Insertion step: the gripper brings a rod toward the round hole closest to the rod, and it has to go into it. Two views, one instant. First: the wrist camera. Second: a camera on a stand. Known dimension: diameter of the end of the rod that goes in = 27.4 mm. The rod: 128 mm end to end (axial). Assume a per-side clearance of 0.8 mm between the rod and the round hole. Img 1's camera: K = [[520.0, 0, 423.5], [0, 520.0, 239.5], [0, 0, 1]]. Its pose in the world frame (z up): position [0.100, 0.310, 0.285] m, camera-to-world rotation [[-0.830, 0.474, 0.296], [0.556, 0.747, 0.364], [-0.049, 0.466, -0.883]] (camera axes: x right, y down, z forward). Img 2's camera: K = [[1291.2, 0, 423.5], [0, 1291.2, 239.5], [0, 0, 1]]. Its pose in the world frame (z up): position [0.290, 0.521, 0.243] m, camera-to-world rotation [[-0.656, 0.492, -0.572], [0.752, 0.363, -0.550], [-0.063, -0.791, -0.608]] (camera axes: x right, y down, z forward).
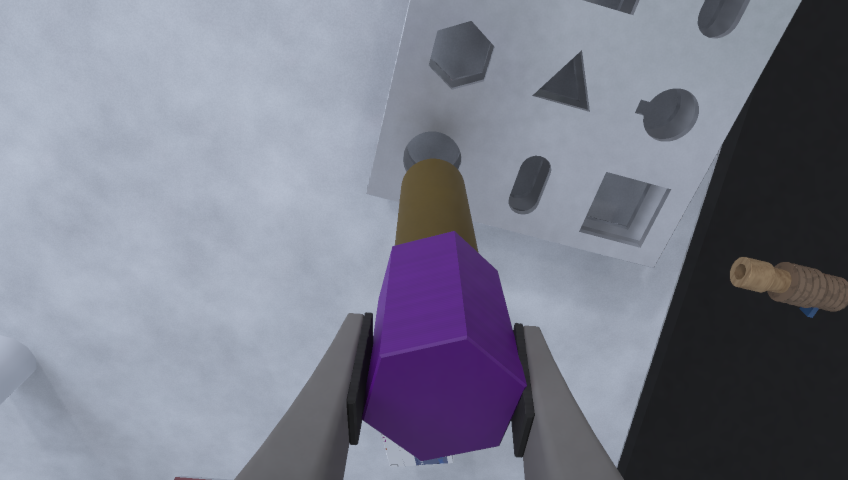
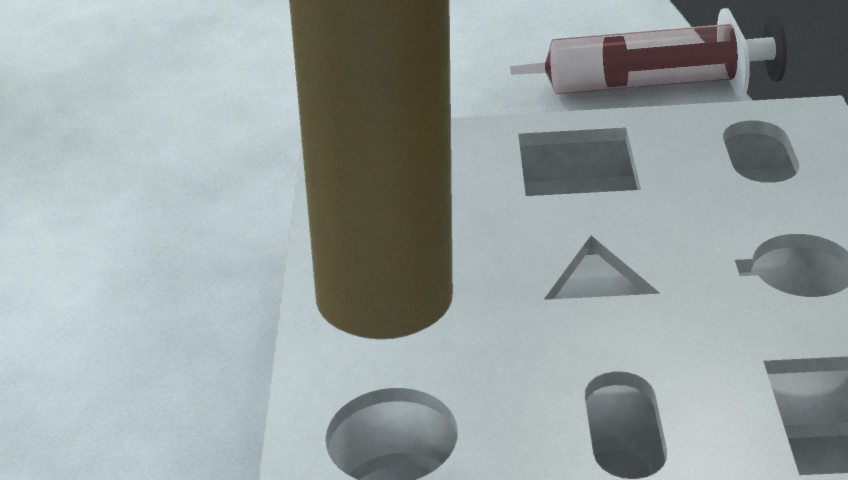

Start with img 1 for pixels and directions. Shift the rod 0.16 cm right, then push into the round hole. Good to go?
No. That move goes the wrong way. Tilt the rod's rear end 3 deg left, pivoting on its tip. Move the rod 0.16 cm left. Then slide it straight in.
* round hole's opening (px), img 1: (432, 160)
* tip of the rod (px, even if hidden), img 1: (433, 188)
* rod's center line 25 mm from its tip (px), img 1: (434, 211)
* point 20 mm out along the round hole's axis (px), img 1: (430, 174)
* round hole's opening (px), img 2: (391, 434)
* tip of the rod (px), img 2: (384, 300)
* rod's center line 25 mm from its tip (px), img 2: (379, 196)
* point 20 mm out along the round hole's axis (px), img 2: (384, 367)
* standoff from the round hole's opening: 3.76 cm
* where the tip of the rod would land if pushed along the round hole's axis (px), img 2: (398, 431)
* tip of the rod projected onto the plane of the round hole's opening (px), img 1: (435, 159)
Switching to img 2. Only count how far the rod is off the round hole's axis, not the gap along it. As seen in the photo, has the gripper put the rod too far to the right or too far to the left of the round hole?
It has put it too far to the right.
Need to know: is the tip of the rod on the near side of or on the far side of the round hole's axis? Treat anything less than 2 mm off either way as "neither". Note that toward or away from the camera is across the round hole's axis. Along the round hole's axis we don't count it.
neither
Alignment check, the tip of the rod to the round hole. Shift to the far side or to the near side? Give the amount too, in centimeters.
0.06 cm to the near side
